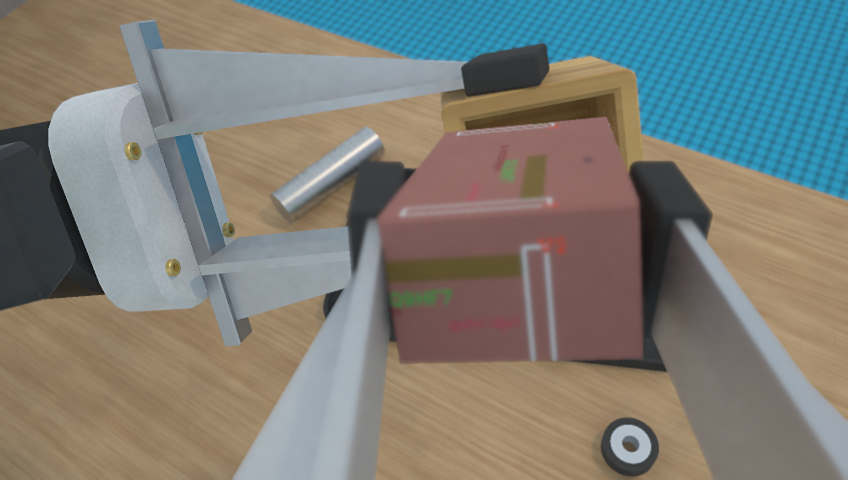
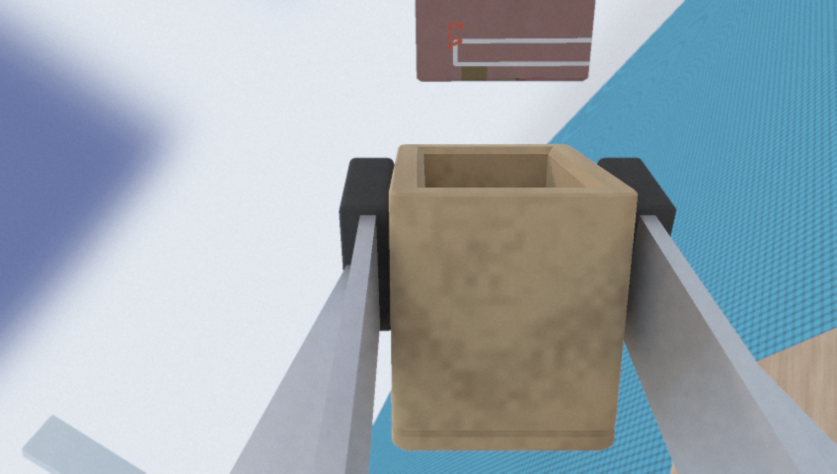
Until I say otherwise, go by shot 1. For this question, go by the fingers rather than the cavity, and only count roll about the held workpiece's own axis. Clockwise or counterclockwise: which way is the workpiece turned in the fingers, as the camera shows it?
counterclockwise
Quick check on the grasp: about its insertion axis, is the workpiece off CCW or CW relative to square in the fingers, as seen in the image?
CCW
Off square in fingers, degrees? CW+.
-7.2°
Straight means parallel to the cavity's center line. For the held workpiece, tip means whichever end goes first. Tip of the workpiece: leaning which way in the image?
Right
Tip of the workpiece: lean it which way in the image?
Left
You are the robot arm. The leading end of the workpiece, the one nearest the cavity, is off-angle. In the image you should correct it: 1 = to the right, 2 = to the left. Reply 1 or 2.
2
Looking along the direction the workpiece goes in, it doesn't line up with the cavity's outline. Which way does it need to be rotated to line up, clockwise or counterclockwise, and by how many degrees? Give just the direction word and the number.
counterclockwise 3.6
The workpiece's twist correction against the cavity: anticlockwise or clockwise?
The twist correction is anticlockwise.
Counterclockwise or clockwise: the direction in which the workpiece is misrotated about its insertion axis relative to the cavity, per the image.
clockwise
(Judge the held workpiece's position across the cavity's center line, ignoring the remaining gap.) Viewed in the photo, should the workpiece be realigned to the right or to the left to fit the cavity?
Right
